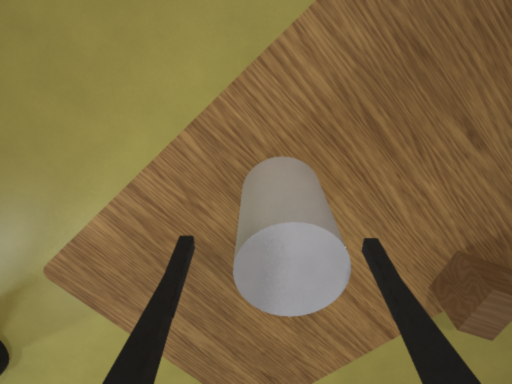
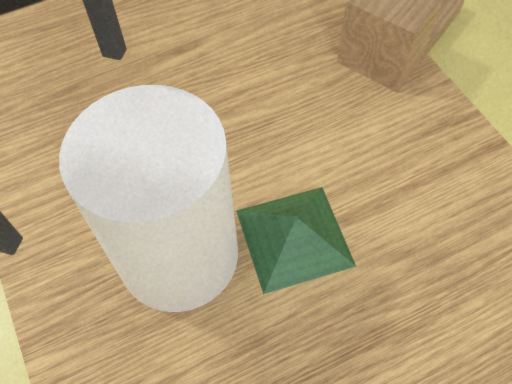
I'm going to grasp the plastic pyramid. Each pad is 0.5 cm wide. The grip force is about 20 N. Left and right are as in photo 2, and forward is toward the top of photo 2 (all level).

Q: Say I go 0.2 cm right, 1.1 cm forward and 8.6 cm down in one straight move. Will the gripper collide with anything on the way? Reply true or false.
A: false
